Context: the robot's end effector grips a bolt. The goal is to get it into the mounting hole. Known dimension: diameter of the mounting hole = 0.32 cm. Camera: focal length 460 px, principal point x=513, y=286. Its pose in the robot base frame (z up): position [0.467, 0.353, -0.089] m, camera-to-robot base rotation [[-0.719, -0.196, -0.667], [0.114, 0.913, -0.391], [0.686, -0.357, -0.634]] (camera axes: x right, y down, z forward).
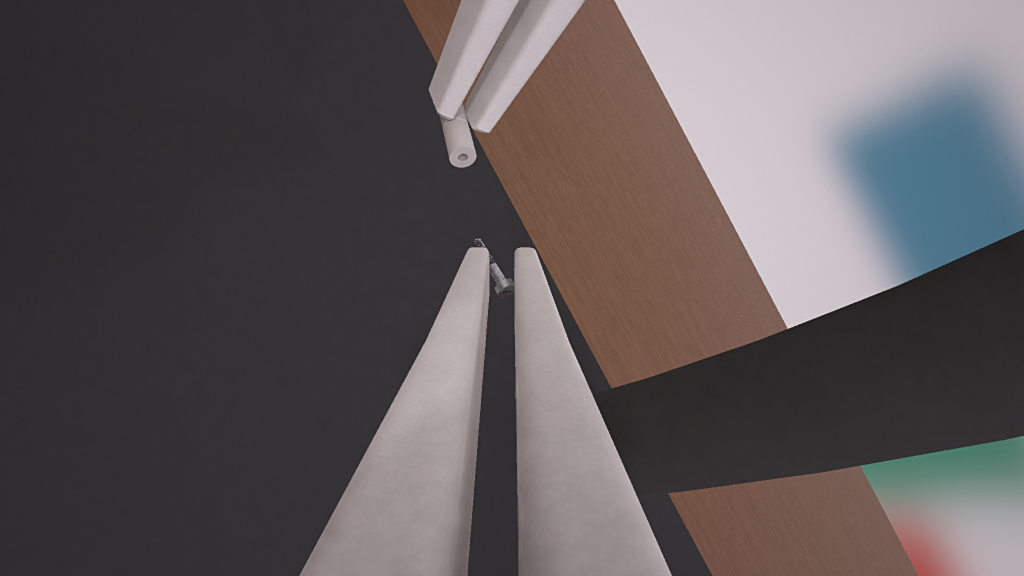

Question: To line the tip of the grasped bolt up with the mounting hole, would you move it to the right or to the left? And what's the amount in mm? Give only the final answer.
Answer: right, 2.0 mm
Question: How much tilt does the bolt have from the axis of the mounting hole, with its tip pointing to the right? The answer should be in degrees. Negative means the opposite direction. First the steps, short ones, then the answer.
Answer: Tip at x=476, y=241
10 mm back along its center line: x=491, y=266
If it were straight, that would be at x=483, y=268
The difference has a component of 9.1 px to the right
At about 3.4 px/mm, that's 9.1 / 3.4 = 2.7 mm
Its back end leans asin(2.7 / 10) = 16° that way, so its tip points to the left
So: -16
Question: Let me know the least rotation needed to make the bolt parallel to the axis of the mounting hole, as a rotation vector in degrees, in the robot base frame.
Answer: [-10, 2, -12]
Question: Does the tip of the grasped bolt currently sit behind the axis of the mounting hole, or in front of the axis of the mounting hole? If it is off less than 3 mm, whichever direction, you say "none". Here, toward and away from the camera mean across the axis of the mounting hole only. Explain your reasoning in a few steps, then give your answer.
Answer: Tip at x=476, y=241, mounting hole at x=463, y=157
Gap along the axis ≈ 30.4 mm
Pushed straight in, it lands at x=459, y=170
Its miss has a component of 11.6 px away from the viewer
Scale that way ≈ 2.22 px/mm
Offset = 11.6 / 2.22 = 5.2 mm
So: behind
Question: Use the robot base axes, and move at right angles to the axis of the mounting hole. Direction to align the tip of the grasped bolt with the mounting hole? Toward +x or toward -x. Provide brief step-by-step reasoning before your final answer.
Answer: Move to the right ≈ 2.0 mm, along [-0.68, -0.12, 0.72]
Move away from the viewer ≈ -5.2 mm, along [-0.73, 0.11, -0.67]
x: 2.0 × -0.68 + -5.2 × -0.73 = 2.4 mm
So: +x
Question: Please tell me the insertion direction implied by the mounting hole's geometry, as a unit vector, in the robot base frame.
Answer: [0.00, -0.99, -0.17]
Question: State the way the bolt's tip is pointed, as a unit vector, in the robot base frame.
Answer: [0.21, -0.92, -0.33]
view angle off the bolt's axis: 57°
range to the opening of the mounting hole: 15.7 cm
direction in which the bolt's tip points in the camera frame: [-0.48, -0.76, 0.43]
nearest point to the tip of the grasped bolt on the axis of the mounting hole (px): x=480, y=229
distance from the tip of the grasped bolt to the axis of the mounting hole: 5.6 mm
